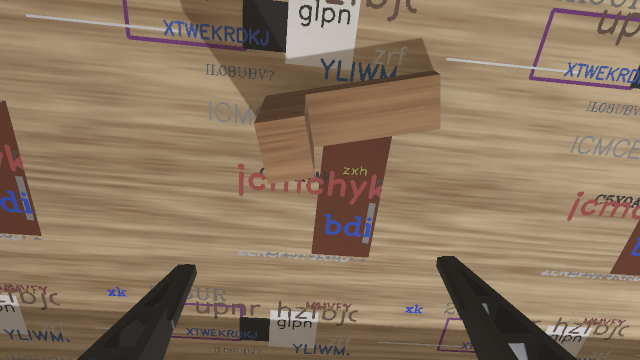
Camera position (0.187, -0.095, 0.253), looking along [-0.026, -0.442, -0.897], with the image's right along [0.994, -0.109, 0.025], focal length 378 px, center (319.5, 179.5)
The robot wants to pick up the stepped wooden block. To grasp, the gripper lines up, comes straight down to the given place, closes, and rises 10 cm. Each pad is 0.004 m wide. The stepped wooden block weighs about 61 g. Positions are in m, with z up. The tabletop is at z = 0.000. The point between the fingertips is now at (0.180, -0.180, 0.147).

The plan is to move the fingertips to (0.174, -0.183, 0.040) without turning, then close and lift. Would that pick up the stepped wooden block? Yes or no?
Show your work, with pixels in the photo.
Open fingertips: (236, 158) and (374, 154)
Their height above the table: 0.040 m
Way in: clear.
The fingers overlap it by 0.021 m from their tips.
Width at the pads: 0.027 m
Once gripped, the pads press on it about 10° from head-on.
Weight: about 61 g
Center of mass: (325, 122), 0.026 m horizontally from the middle of where it's gripped
The pads can hold that.
Answer: Yes

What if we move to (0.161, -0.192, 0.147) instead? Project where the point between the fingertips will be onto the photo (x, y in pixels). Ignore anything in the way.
(270, 296)

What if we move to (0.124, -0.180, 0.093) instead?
(201, 204)

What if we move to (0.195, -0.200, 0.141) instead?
(362, 290)

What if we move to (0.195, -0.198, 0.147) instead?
(364, 298)

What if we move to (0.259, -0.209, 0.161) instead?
(554, 332)

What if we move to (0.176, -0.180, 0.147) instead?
(307, 265)

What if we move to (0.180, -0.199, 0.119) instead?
(320, 258)

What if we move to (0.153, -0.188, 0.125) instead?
(254, 251)
